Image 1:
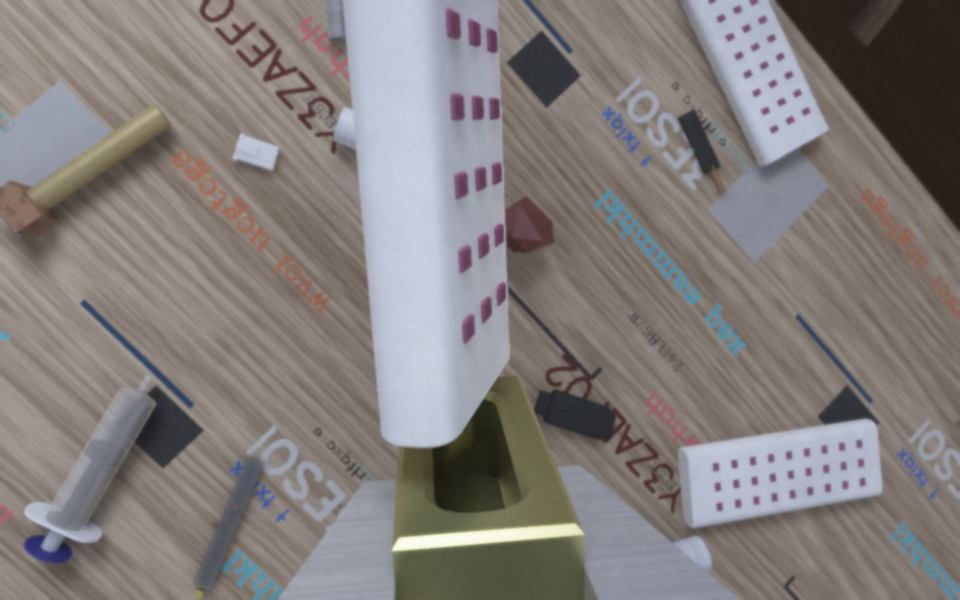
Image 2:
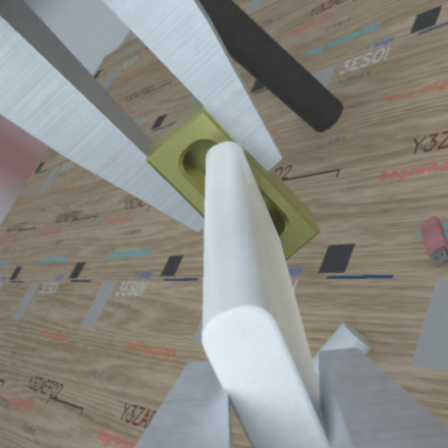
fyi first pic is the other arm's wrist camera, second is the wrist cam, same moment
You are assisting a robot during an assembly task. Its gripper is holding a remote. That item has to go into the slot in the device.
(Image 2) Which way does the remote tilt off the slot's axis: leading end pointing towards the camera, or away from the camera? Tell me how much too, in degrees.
0 degrees
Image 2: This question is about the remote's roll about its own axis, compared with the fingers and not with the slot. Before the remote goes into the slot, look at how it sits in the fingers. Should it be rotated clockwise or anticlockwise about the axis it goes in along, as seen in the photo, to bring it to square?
It should be rotated clockwise.
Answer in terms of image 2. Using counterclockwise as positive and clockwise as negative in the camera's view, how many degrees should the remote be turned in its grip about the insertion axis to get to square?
-18°
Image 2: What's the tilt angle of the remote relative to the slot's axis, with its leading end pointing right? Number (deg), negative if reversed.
0
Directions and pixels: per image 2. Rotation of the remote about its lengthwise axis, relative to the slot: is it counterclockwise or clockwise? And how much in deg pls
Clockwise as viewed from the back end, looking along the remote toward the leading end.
20 degrees clockwise
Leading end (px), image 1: (453, 392)
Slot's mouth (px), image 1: (469, 439)
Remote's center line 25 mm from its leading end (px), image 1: (446, 267)
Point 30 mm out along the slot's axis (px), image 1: (462, 291)
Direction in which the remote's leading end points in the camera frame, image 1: [0.04, 0.97, 0.26]
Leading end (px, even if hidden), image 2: (244, 202)
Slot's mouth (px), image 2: (235, 195)
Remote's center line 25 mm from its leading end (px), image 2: (247, 226)
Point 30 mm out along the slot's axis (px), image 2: (238, 223)
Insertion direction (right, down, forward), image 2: [-0.09, -0.30, 0.95]
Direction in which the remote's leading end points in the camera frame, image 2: [-0.09, -0.30, 0.95]
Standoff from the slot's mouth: 9.4 mm
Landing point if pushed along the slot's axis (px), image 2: (242, 194)
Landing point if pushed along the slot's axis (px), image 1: (456, 436)
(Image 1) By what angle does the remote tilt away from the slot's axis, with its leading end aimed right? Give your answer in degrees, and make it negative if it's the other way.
0
